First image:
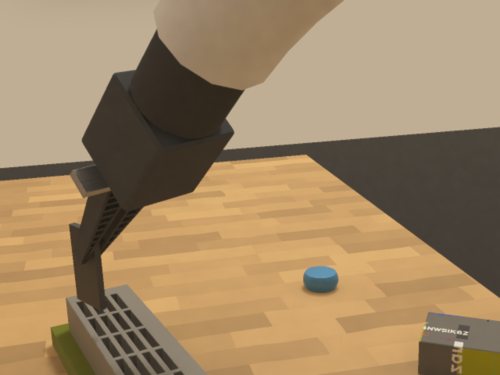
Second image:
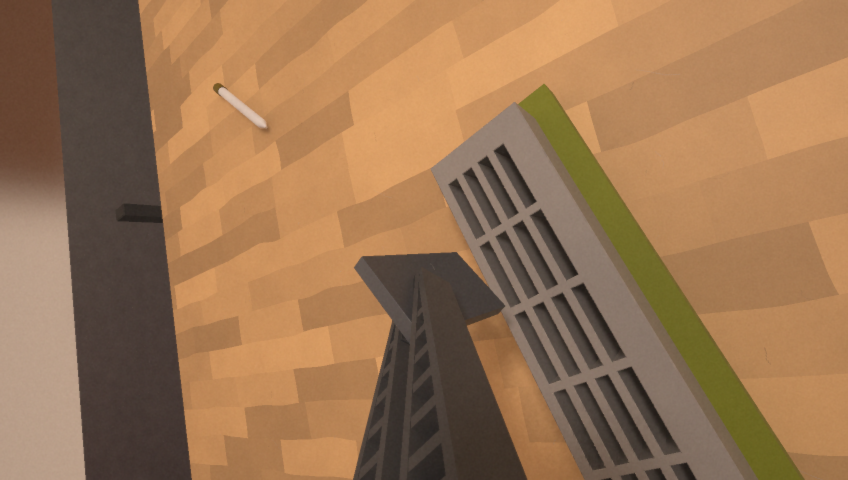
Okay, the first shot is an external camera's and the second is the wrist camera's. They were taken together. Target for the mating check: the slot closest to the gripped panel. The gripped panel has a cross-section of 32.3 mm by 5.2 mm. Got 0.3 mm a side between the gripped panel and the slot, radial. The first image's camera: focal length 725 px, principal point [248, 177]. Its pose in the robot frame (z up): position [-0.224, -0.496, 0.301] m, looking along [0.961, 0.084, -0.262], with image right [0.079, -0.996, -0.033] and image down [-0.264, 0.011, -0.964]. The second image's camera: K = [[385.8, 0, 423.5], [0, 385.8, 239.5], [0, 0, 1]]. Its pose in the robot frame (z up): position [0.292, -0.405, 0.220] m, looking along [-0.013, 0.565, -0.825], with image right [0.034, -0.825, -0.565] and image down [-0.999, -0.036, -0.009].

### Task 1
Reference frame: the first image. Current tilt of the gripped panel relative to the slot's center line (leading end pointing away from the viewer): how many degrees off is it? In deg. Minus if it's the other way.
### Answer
0
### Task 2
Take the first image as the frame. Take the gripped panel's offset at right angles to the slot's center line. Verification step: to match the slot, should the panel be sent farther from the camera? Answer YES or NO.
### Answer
YES
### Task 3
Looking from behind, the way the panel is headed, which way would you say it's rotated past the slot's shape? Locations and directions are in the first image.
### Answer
Counterclockwise.
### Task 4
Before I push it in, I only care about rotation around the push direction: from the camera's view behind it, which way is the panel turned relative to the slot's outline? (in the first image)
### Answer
Counterclockwise
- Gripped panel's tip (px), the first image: [91, 303]
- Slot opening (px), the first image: [96, 326]
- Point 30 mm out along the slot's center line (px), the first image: [93, 290]
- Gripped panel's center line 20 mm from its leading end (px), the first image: [89, 279]
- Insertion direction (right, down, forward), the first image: [0.03, 0.96, 0.26]
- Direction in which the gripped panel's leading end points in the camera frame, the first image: [0.04, 0.96, 0.27]
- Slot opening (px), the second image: [499, 273]
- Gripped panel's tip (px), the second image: [476, 282]
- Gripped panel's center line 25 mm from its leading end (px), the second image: [446, 287]
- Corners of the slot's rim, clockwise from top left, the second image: [479, 246], [488, 240], [520, 302], [510, 307]
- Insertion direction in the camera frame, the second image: [0.56, 0.01, 0.83]
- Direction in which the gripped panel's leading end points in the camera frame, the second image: [0.57, 0.00, 0.82]
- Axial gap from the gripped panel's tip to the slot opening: 20 mm
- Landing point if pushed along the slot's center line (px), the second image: [495, 278]
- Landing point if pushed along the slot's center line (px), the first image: [93, 328]
